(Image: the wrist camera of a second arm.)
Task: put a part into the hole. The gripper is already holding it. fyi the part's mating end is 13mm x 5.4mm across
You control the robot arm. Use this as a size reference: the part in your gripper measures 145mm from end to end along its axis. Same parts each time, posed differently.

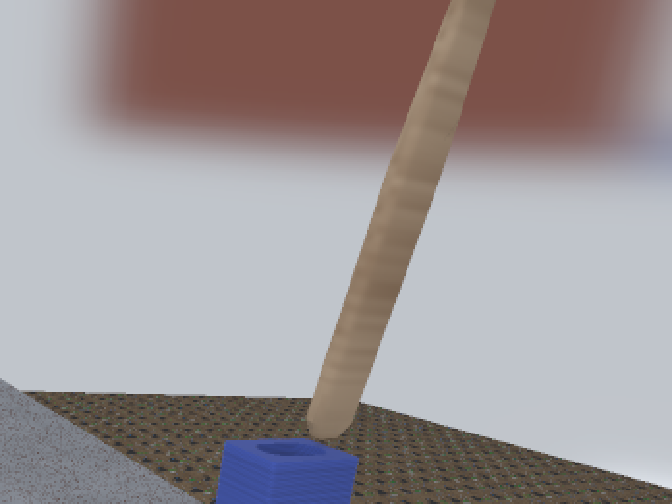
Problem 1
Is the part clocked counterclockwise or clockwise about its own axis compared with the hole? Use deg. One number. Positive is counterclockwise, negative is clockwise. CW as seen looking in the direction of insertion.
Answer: 2

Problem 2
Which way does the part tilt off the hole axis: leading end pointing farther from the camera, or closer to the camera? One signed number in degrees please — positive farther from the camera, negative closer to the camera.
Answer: 8

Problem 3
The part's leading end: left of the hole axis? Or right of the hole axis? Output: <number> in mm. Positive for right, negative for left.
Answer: 7
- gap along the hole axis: 2 mm

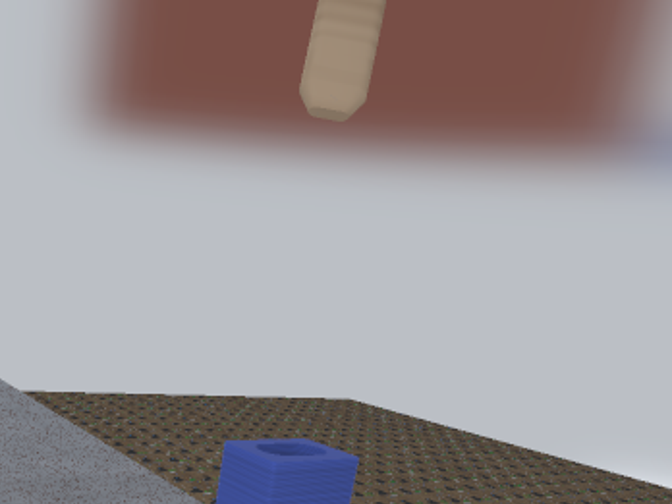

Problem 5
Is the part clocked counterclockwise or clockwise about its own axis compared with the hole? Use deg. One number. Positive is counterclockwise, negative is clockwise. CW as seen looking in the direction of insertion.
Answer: -35

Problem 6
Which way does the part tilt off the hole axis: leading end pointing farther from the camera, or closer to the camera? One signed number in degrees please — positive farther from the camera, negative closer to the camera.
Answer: -20

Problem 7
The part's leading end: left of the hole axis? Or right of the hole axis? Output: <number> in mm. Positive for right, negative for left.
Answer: -4
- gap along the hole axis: 68 mm

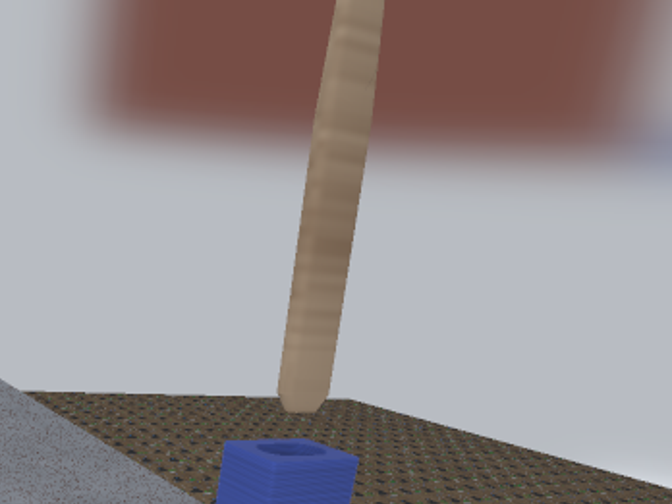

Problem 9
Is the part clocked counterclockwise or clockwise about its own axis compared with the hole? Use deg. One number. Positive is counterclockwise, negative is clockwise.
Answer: -4

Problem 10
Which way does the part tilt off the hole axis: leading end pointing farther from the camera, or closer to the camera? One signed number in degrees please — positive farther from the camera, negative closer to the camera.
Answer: 1

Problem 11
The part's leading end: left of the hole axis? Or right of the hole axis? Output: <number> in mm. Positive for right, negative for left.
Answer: 0
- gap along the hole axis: 9 mm

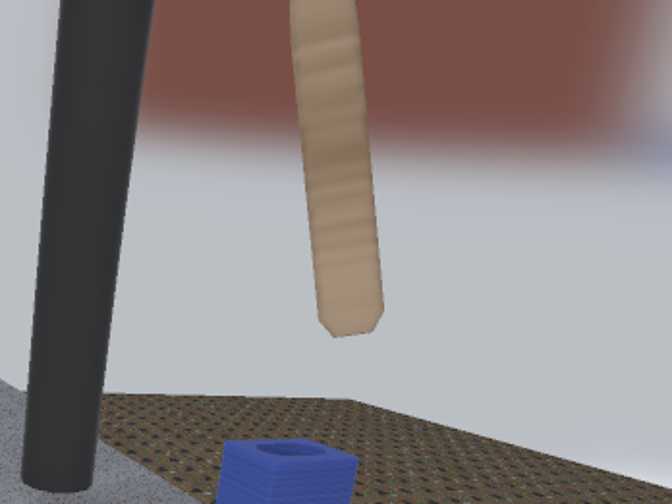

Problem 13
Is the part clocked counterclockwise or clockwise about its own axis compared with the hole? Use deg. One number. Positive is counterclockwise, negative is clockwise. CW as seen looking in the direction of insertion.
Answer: -43

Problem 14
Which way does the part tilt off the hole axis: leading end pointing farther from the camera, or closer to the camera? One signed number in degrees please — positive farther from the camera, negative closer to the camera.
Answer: -6

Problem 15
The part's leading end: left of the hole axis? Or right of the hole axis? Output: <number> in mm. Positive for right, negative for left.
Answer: 8
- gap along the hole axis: 27 mm

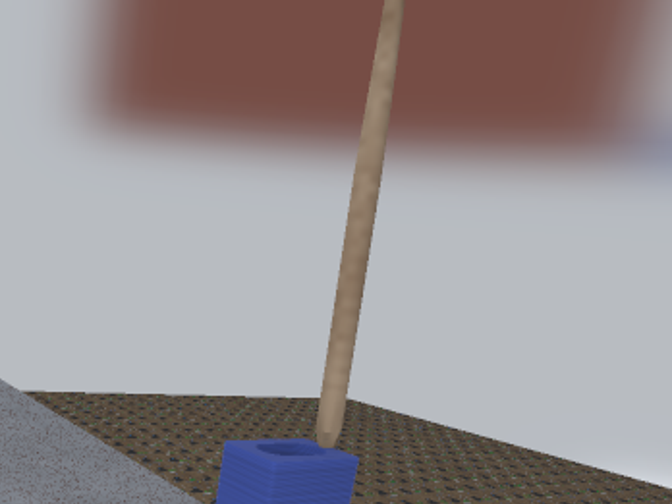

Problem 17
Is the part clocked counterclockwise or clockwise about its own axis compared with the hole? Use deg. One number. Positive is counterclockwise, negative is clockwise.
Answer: 40

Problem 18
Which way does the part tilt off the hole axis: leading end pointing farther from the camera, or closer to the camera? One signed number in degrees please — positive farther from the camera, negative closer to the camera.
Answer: -2

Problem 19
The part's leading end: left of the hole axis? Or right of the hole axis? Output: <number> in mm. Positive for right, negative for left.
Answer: 7
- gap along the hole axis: 0 mm

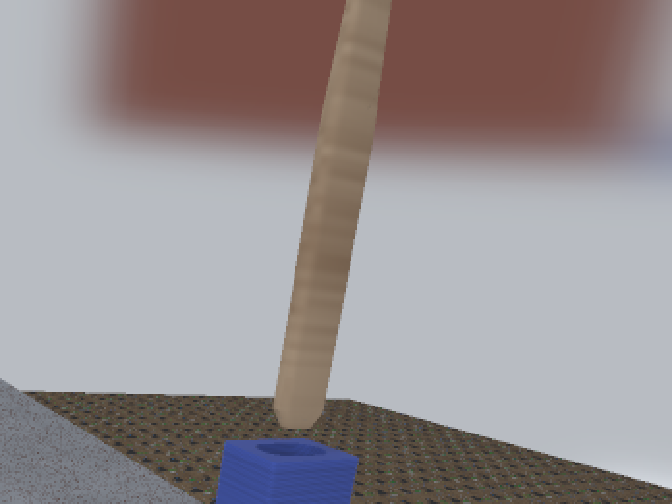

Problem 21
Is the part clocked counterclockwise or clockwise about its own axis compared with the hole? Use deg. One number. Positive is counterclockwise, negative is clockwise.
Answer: 0

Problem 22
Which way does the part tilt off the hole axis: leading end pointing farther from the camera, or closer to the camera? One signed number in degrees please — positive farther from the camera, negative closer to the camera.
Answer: 0

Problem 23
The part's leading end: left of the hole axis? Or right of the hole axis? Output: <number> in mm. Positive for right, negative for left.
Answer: 0
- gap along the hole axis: 5 mm

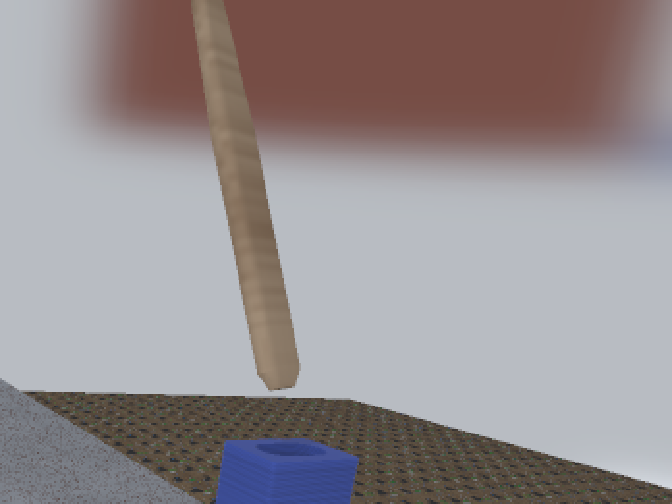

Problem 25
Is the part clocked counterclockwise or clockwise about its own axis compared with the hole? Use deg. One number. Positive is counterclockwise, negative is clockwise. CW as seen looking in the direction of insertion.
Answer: 15

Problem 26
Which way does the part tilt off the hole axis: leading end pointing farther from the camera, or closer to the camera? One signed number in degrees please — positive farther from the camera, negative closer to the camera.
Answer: -10

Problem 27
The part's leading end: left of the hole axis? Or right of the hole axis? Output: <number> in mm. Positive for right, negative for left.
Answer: -4
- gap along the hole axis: 13 mm

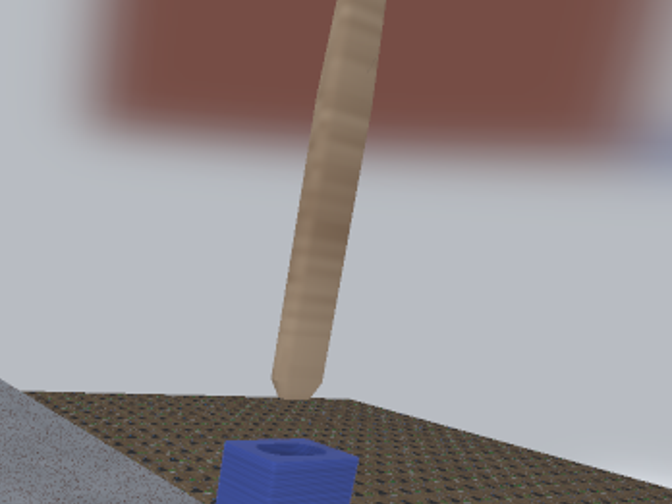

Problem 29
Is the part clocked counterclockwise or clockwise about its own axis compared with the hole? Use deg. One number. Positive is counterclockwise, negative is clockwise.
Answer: 0

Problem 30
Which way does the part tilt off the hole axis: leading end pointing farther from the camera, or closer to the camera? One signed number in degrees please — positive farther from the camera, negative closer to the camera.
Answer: 0

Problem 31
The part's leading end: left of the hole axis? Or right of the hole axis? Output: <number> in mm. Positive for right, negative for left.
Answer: -1
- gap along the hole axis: 11 mm
